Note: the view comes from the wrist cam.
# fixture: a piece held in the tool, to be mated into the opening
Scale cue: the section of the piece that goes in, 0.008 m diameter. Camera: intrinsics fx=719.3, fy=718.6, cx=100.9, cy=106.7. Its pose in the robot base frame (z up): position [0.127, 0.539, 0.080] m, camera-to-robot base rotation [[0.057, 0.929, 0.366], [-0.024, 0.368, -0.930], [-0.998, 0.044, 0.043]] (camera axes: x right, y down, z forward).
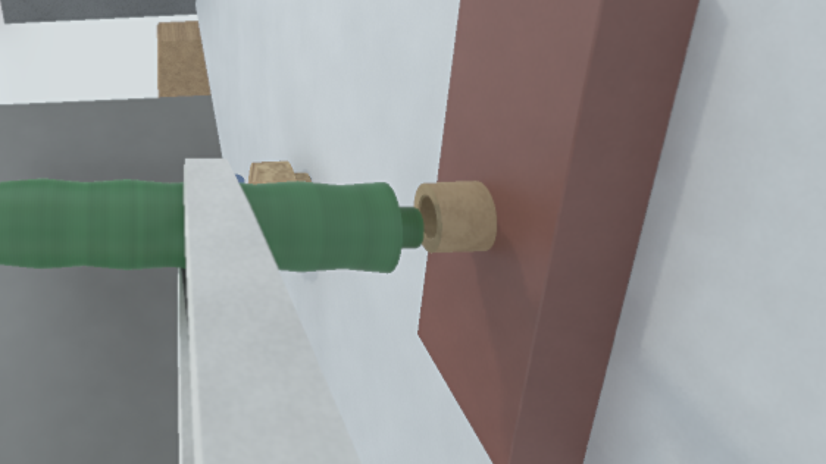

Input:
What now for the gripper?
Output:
Tilt the piece's tail end 3° toward the bottom of the picture, pivoting on its tip. Move the piece 1.8 mm toward the top of the picture and 2.4 mm to the far side. Then guide it straight in.
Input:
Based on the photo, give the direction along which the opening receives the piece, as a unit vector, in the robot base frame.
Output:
[0.00, 0.00, -1.00]
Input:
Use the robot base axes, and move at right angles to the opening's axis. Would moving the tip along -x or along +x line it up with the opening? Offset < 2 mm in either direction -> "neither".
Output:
neither
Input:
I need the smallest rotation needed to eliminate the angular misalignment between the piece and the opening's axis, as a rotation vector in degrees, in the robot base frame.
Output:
[0, 3, 0]
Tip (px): (415, 227)
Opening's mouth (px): (427, 217)
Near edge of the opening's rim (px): (435, 217)
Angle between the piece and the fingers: 90°
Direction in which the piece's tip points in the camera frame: [1.00, 0.01, -0.02]
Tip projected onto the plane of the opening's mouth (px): (433, 226)
